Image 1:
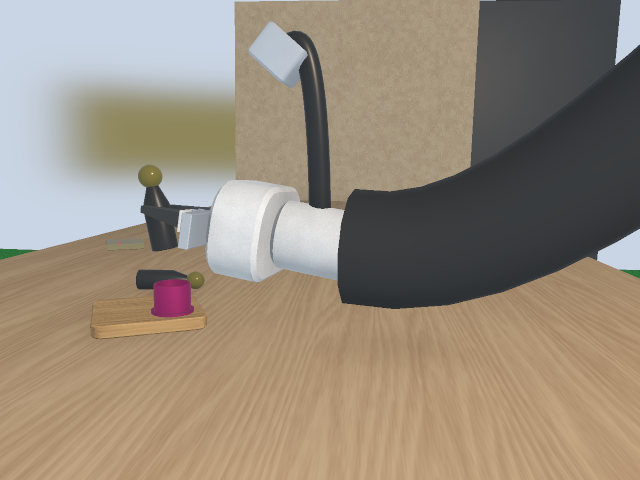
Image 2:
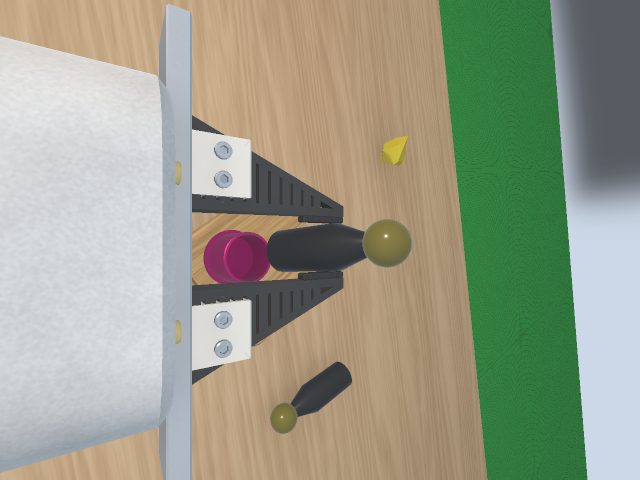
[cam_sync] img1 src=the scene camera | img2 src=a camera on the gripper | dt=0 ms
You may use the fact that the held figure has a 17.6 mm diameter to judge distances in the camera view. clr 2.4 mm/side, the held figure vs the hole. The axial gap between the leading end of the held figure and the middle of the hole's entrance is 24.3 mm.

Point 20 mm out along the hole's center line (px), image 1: (171, 254)
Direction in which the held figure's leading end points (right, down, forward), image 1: [0.16, 0.98, 0.14]
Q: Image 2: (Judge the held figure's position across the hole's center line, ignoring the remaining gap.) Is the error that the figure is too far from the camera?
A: Yes
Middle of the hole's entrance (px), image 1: (172, 283)
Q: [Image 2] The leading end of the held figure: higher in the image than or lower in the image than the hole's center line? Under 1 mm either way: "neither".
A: Higher
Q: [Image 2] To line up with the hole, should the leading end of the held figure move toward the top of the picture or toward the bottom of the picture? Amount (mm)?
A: 3 mm down
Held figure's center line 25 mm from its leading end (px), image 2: (327, 247)
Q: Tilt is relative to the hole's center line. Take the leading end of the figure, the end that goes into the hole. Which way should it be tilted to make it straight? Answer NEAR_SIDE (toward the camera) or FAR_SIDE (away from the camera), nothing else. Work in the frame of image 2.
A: FAR_SIDE
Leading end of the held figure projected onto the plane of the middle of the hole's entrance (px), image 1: (166, 283)
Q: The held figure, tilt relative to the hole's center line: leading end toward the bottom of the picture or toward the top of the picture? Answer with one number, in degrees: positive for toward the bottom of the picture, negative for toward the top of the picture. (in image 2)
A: 3
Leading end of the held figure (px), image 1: (165, 248)
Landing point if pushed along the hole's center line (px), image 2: (254, 251)
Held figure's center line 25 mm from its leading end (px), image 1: (157, 212)
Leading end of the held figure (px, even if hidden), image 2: (281, 251)
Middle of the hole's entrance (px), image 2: (249, 257)
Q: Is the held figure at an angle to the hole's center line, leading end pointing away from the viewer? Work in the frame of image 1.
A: No
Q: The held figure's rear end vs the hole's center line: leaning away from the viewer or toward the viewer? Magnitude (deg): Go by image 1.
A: 3° away
